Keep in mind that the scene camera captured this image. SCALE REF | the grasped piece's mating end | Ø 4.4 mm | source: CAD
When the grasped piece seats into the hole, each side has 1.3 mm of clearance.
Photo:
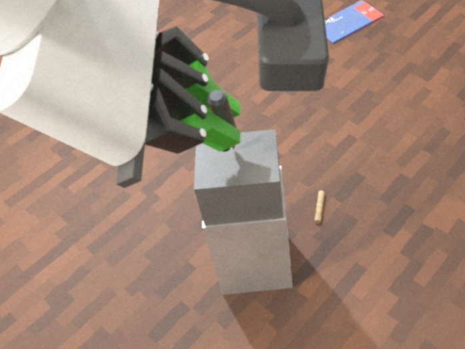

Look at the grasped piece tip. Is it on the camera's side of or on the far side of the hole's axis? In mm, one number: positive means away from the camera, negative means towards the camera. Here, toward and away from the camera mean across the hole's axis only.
-3.6
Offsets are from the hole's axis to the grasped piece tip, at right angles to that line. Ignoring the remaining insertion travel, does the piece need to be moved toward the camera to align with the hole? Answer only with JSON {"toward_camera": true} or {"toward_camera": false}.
{"toward_camera": false}
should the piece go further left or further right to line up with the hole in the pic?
further left
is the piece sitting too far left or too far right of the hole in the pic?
too far right
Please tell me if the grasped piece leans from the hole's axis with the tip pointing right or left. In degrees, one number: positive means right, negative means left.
4
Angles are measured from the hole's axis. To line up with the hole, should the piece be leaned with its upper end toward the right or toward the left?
Its upper end should be leaned toward the right.
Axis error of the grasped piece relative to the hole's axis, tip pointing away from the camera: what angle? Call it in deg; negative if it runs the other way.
9
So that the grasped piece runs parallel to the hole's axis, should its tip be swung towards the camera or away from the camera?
Towards
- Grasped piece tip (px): (233, 149)
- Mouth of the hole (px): (225, 147)
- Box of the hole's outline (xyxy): [219, 143, 230, 151]
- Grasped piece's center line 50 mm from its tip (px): (219, 104)
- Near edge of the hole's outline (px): (226, 151)
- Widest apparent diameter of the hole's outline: 11 px
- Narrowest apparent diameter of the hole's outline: 8 px
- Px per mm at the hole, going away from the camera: 1.2
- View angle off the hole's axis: 41 deg
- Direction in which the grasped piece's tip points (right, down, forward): [0.07, 0.54, 0.84]
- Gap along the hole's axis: 1.2 mm
